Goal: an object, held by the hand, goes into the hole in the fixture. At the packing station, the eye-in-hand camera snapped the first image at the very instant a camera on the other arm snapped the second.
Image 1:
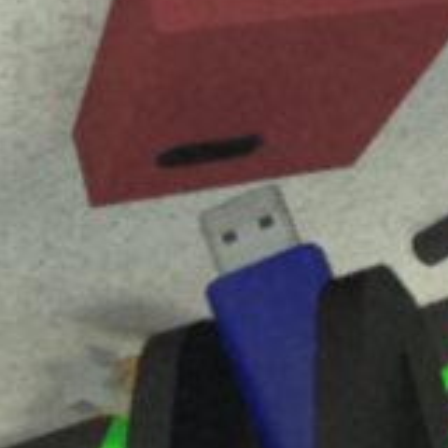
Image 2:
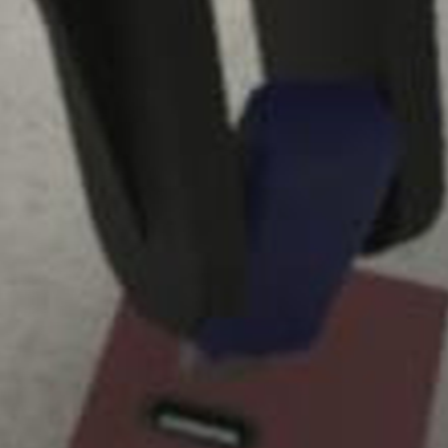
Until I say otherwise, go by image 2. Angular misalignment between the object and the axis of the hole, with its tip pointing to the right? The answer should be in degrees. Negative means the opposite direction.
-5
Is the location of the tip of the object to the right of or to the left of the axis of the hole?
right
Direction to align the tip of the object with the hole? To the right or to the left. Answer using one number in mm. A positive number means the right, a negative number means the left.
-1
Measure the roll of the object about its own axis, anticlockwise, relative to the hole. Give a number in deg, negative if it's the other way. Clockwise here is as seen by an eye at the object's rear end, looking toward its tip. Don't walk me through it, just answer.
27
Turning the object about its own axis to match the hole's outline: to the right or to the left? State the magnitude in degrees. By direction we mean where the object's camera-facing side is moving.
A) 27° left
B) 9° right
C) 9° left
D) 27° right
A
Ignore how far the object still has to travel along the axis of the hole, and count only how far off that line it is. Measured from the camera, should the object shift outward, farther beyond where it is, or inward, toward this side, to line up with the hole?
Inward
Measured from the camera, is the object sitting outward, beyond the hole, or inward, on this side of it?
Outward
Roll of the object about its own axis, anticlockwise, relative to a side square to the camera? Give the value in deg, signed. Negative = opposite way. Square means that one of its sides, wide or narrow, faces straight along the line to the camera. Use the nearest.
31
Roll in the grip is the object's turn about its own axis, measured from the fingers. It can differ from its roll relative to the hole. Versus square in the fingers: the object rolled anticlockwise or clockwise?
clockwise
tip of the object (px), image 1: (237, 200)
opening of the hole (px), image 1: (210, 151)
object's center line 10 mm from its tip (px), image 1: (275, 298)
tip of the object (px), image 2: (223, 370)
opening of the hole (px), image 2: (200, 423)
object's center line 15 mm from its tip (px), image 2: (271, 252)
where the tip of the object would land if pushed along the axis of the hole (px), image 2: (212, 415)
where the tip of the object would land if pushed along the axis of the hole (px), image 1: (221, 145)
